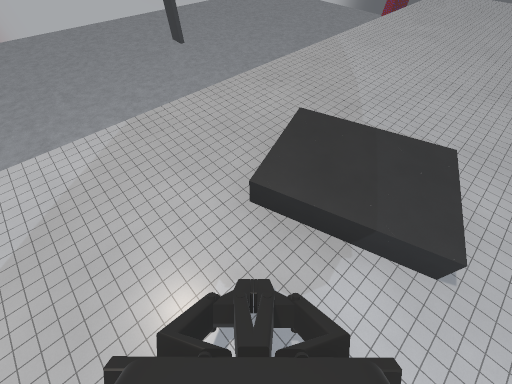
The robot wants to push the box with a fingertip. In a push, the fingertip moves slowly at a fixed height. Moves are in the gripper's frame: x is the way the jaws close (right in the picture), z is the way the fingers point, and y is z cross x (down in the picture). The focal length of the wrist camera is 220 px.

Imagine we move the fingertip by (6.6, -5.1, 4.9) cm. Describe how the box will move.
It slides along with almost no turn.
